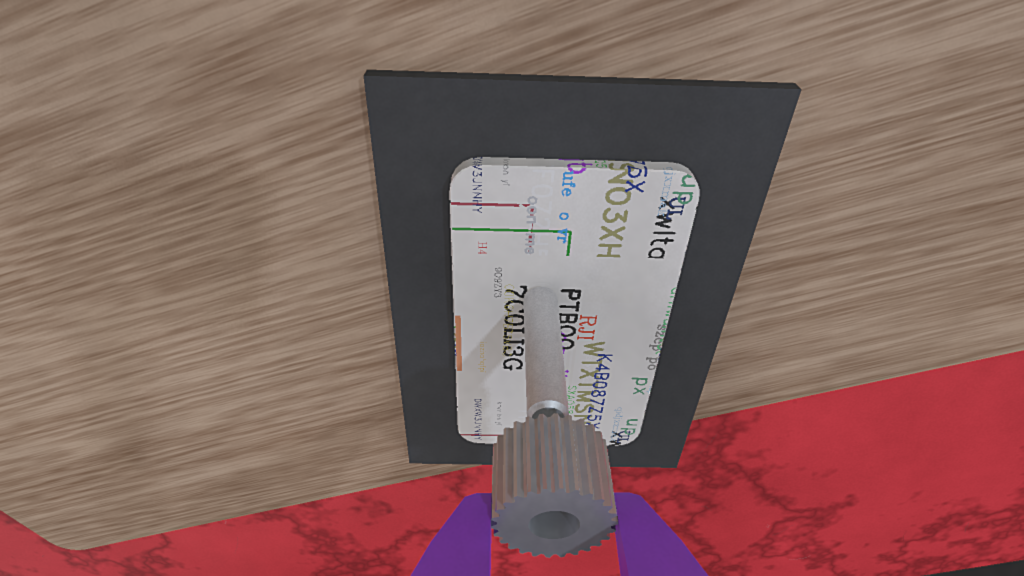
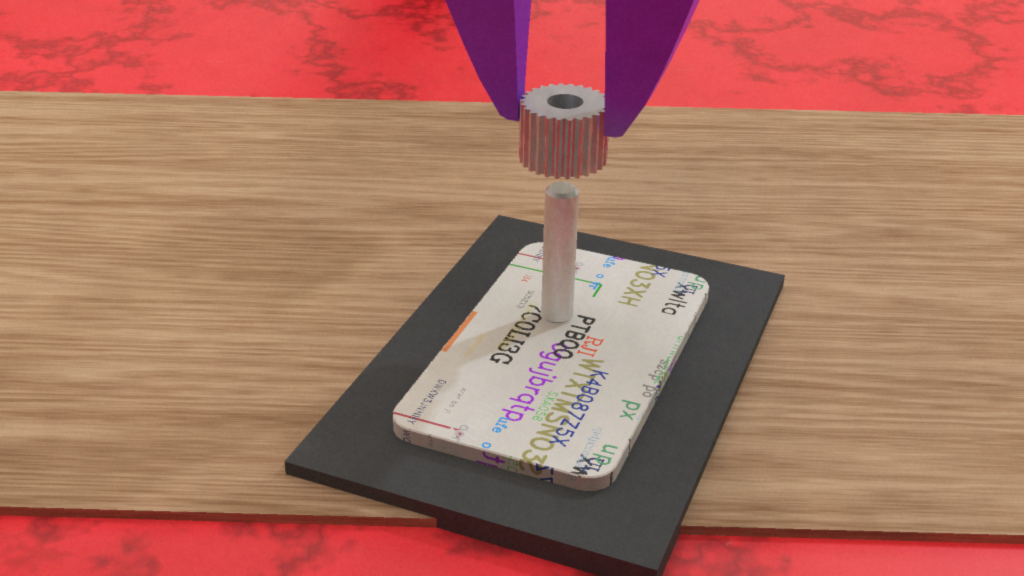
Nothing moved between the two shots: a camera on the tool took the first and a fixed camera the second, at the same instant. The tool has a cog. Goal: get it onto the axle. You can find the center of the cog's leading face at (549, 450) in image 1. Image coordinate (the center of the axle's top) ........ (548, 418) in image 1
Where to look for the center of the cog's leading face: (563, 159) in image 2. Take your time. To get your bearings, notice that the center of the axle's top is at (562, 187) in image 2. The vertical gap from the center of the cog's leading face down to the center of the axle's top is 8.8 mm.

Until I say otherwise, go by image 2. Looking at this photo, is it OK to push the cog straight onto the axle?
Yes. It's lined up and straight, so slide it straight on.
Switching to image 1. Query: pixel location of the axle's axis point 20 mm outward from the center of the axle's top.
(553, 497)
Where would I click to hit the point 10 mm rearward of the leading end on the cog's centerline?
(552, 492)
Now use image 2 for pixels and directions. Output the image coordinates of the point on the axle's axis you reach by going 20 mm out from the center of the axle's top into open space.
(564, 121)
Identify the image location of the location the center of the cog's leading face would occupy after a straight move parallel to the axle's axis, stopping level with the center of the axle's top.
(561, 187)
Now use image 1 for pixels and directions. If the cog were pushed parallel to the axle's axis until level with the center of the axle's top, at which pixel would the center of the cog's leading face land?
(547, 418)
